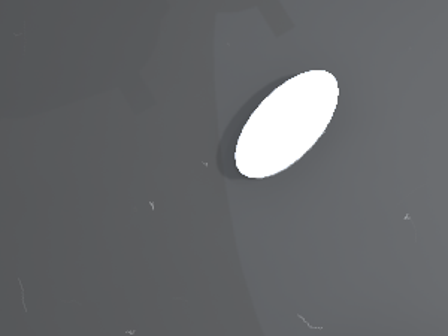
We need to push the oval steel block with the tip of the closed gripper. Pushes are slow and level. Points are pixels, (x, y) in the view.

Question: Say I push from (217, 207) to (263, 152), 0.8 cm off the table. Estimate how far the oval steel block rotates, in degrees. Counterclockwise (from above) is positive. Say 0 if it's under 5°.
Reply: 0
